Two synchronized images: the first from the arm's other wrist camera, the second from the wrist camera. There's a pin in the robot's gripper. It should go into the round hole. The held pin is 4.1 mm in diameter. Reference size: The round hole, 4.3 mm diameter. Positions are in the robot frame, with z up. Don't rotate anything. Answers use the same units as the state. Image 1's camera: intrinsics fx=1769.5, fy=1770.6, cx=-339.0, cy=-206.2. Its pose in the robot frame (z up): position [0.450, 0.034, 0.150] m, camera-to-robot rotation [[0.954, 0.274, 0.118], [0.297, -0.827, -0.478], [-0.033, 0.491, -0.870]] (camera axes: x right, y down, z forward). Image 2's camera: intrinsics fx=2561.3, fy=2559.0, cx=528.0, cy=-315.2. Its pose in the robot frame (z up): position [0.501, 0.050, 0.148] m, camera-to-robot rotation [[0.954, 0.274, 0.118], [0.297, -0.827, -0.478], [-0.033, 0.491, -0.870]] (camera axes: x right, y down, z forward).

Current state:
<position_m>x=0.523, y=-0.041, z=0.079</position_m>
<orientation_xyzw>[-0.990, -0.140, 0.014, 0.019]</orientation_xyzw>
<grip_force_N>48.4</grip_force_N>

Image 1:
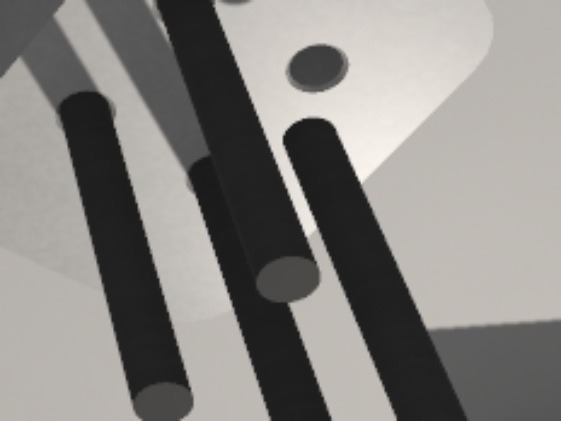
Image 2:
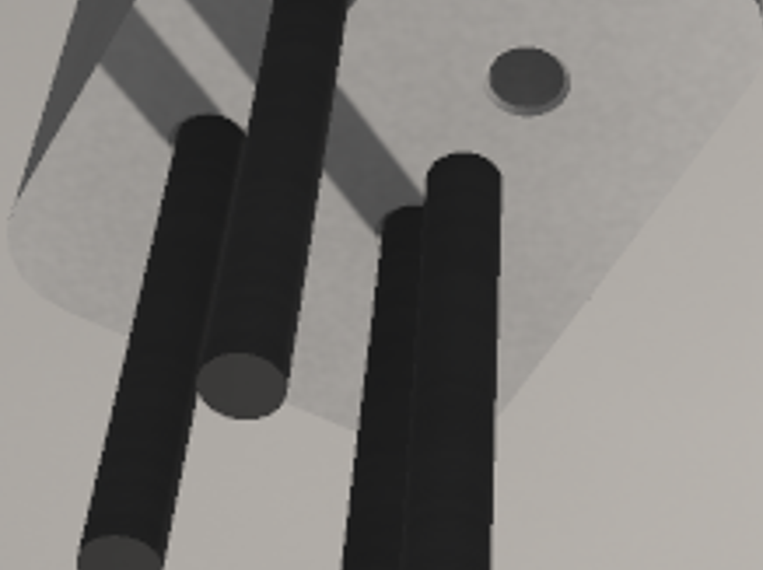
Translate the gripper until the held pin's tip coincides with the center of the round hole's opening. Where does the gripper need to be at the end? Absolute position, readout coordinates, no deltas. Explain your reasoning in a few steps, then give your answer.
Now at x=0.523, y=-0.041, z=0.079
Move by x=0.003, y=0.001, z=-0.009
x: 0.523 + 0.003 = 0.526
y: -0.041 + 0.001 = -0.040
z: 0.079 - 0.009 = 0.070
=> x=0.526, y=-0.040, z=0.070
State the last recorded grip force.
48.4 N
